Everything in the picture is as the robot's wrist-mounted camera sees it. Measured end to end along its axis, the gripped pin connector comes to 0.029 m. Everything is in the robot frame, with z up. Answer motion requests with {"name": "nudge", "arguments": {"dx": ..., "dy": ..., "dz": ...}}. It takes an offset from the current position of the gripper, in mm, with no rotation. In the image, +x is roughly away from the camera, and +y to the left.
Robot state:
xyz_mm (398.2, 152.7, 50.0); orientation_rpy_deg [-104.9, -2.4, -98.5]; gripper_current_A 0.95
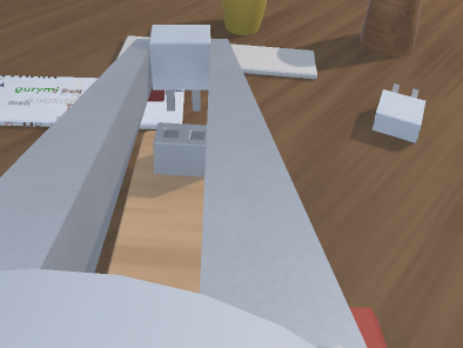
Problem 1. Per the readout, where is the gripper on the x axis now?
398.2
